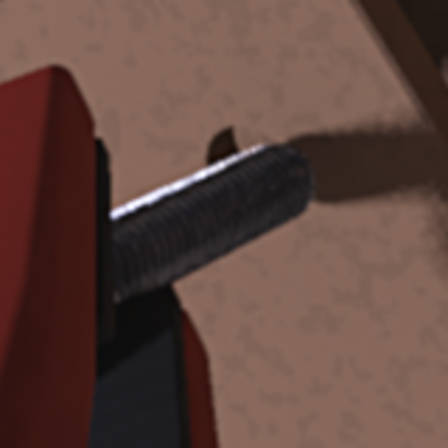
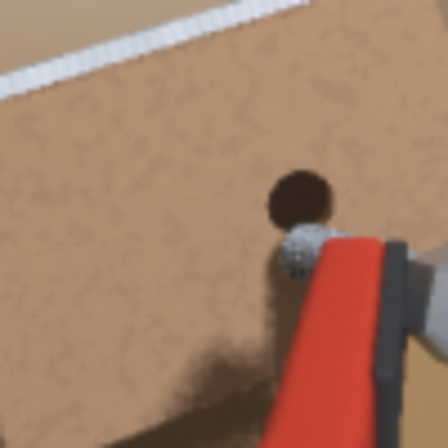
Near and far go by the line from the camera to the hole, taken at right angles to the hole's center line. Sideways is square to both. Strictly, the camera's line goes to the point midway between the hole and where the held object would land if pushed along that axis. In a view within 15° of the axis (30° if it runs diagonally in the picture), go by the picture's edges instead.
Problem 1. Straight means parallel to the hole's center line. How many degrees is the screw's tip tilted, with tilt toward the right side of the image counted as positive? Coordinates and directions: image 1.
12°

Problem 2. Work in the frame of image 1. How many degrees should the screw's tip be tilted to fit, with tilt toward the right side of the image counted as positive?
-12°

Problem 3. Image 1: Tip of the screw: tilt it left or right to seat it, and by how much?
Left by 12°

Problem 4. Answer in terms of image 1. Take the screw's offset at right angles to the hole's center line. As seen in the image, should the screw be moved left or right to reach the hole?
Left

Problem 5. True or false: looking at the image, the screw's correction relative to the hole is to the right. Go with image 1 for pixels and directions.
False

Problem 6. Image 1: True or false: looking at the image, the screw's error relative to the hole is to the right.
True

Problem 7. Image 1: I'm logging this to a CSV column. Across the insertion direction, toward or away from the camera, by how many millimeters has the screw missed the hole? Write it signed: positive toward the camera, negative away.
4

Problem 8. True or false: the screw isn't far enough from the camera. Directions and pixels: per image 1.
True

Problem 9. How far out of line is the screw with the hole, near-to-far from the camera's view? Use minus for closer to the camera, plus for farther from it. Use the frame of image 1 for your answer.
-4 mm

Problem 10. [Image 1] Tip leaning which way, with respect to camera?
Away from the camera.

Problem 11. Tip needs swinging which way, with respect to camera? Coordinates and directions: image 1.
Toward the camera.
